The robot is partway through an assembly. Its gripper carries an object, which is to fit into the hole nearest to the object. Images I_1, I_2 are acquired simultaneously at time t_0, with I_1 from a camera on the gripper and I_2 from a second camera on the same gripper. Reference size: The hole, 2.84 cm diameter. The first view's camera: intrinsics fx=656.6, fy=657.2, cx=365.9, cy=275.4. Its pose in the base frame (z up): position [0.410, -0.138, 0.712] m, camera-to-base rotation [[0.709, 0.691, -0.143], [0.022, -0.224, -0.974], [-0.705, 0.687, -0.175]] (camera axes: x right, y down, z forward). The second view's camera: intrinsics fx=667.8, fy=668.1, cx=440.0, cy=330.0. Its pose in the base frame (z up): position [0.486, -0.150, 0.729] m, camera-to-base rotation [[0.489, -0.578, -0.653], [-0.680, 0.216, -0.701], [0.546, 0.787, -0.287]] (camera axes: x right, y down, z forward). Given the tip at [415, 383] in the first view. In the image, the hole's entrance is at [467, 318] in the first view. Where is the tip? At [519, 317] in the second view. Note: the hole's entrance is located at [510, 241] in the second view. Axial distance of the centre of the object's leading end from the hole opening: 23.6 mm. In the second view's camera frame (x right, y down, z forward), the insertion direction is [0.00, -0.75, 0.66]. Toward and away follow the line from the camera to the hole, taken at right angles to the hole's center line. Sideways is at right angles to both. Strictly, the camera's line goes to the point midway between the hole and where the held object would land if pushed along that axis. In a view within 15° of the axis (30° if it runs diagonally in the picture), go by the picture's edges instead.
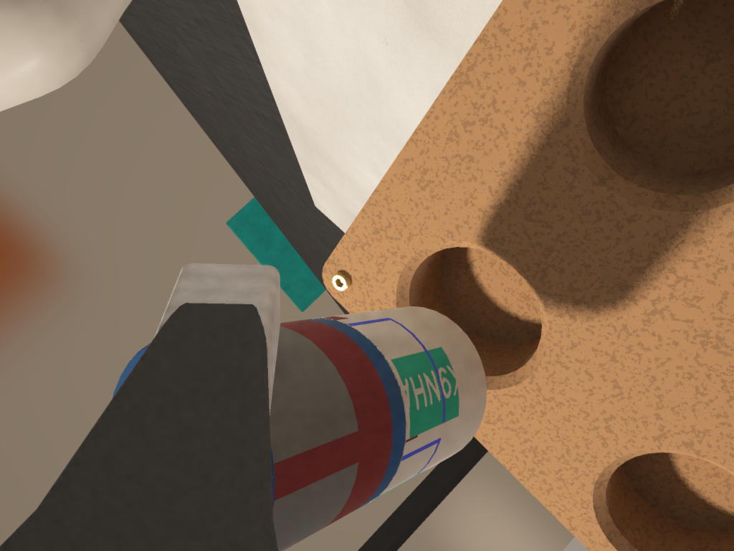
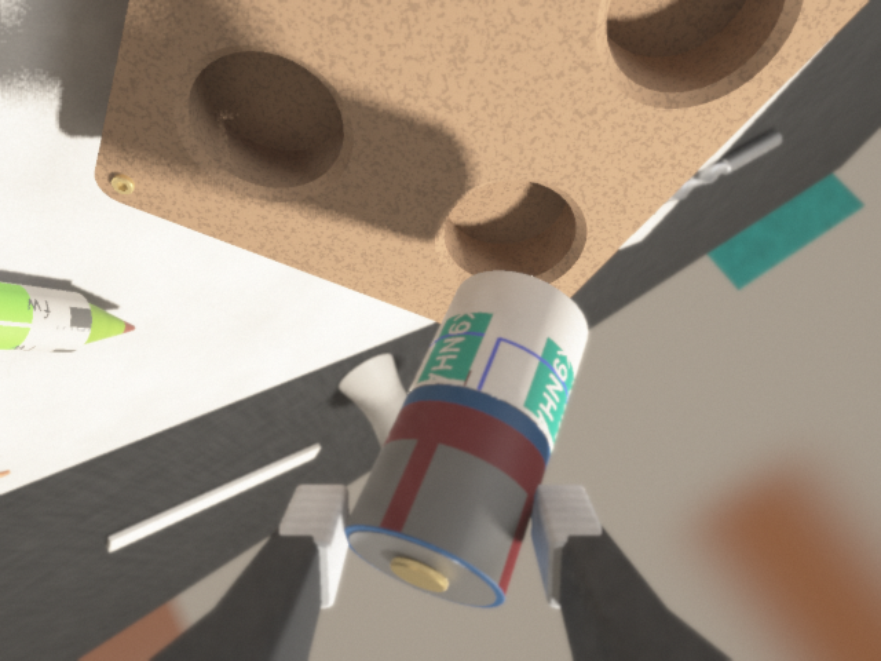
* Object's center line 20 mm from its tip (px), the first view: [346, 406]
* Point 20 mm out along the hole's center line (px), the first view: [418, 369]
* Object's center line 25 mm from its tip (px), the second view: [476, 428]
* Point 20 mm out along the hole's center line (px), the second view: [517, 309]
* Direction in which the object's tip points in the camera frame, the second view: [0.36, -0.76, 0.54]
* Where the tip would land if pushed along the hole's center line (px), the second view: [511, 236]
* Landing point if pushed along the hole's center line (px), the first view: [473, 320]
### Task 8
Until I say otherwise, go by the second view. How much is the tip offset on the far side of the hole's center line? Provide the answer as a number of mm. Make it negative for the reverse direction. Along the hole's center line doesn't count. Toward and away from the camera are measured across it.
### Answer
-1
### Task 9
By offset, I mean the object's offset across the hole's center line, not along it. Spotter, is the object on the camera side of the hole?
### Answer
Yes
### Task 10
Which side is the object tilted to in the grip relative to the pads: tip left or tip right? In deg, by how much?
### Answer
21 deg right
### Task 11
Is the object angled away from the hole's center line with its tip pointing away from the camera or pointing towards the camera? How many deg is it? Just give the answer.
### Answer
2 deg towards
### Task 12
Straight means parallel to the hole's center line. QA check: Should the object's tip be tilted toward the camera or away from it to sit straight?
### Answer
The tip should be tilted 2° away from the camera.
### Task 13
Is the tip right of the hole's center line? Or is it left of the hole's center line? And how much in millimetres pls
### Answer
0 mm
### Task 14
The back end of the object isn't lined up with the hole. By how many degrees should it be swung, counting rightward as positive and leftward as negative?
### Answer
+22°
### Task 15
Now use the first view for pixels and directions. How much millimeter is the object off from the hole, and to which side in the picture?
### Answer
1 mm to the right
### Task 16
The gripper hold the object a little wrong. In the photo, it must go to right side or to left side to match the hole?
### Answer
Left side
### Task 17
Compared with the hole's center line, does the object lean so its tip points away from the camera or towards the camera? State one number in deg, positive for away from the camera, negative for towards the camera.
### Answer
16
